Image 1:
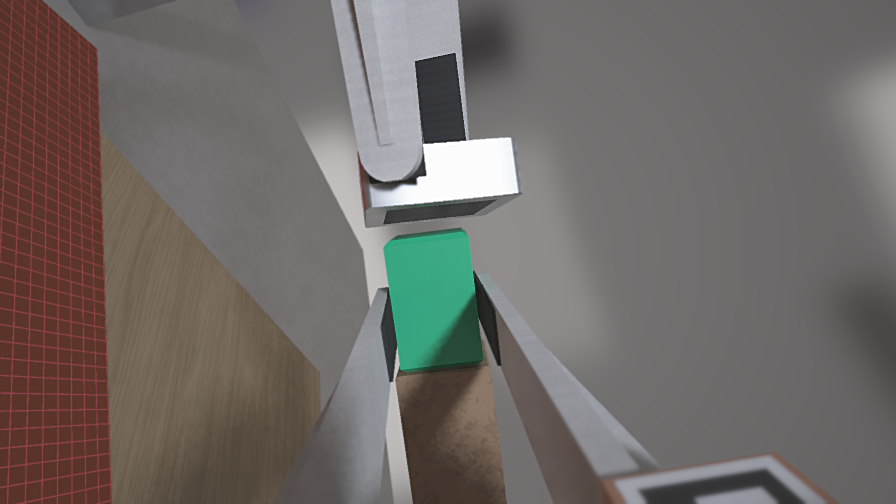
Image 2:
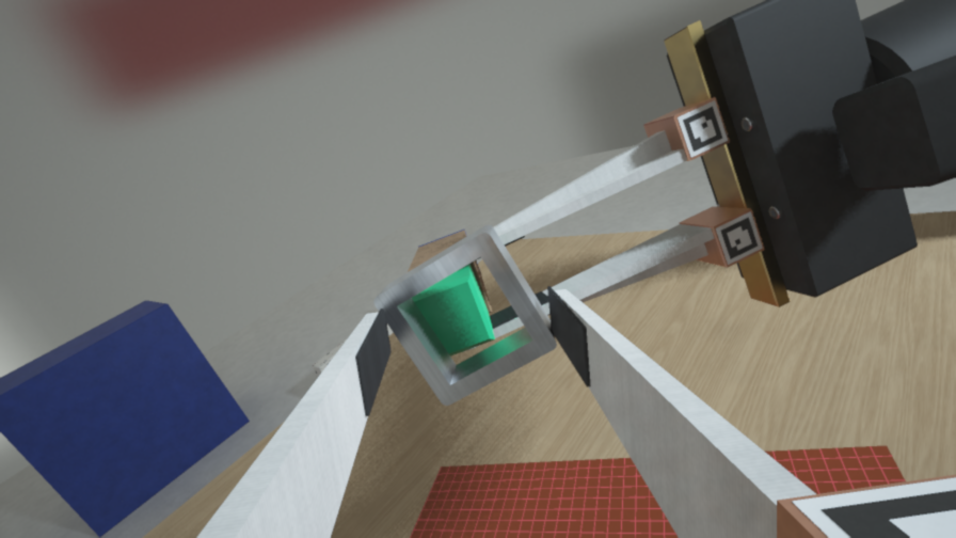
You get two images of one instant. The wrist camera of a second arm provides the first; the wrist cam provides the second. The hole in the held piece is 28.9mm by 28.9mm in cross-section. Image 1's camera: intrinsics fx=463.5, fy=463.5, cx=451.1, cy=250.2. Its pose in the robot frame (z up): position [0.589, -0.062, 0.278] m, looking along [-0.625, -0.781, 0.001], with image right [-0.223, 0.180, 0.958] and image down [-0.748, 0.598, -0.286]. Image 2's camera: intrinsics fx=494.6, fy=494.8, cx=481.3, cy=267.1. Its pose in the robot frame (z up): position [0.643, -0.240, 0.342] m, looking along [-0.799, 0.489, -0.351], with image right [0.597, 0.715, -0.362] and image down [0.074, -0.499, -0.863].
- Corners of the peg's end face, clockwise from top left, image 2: (408, 304), (467, 281), (489, 338), (431, 360)
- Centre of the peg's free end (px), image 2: (449, 321)
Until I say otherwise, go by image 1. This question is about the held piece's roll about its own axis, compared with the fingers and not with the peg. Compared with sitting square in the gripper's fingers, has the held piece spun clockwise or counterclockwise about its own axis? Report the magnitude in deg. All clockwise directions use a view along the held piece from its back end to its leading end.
Counterclockwise, 26 deg
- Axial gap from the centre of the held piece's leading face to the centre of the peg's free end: 6.1 mm
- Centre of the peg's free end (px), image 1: (427, 233)
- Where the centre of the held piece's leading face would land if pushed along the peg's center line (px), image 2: (469, 302)
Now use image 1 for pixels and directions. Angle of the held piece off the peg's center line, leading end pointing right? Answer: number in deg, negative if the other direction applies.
0
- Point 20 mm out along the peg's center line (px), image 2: (449, 341)
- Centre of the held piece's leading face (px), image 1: (435, 212)
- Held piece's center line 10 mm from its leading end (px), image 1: (431, 178)
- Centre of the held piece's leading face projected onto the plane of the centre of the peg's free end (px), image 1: (438, 234)
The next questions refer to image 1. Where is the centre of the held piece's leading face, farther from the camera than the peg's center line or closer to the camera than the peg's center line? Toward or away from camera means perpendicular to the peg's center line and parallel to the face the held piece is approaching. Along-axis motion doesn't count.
Closer
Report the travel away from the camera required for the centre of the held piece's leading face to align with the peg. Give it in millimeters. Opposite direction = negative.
8.5
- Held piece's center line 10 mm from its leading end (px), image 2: (466, 318)
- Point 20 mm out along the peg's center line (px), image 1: (418, 167)
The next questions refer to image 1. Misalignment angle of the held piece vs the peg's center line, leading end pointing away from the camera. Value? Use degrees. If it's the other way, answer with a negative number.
-9
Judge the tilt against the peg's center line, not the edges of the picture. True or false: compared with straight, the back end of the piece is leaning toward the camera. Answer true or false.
false
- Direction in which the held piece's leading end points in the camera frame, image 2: [0.08, -0.24, 0.97]
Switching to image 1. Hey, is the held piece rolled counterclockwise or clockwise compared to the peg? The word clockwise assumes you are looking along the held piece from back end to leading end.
Counterclockwise
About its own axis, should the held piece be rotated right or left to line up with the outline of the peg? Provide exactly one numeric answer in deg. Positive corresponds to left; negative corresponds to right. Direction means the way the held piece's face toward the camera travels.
11
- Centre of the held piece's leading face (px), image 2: (469, 307)
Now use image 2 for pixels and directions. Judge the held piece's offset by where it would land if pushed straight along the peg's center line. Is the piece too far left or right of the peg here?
right
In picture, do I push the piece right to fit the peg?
No
